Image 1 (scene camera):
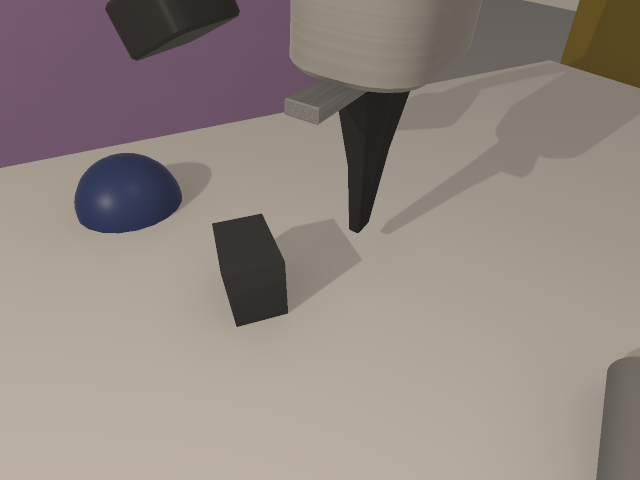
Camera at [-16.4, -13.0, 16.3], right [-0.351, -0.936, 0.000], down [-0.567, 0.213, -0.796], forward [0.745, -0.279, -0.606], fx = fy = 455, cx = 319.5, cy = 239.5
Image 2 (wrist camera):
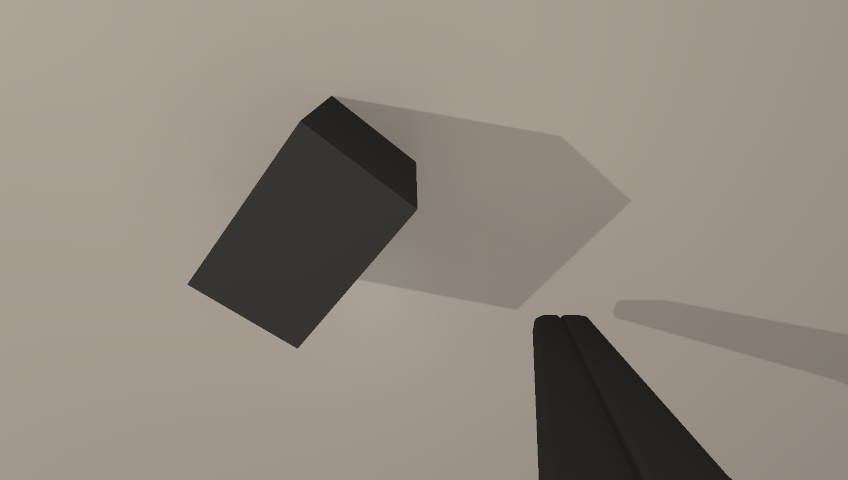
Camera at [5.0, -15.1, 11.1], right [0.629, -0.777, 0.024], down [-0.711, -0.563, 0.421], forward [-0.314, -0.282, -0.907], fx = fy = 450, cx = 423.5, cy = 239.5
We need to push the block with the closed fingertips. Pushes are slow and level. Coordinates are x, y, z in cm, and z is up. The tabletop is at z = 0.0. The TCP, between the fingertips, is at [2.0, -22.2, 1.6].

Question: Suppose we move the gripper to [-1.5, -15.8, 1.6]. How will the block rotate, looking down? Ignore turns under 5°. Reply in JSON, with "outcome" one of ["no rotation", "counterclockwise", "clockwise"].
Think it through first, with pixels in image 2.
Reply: The push goes from [559, 322] to [266, 282].
In image 2, it goes mostly left.
The center of mass is at [315, 215].
The push's line passes below the center of mass.
Pushing left, below the center of mass, turns it clockwise.
Answer: {"outcome": "clockwise"}

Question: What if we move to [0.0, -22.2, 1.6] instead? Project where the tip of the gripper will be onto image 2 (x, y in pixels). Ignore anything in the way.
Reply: [505, 371]
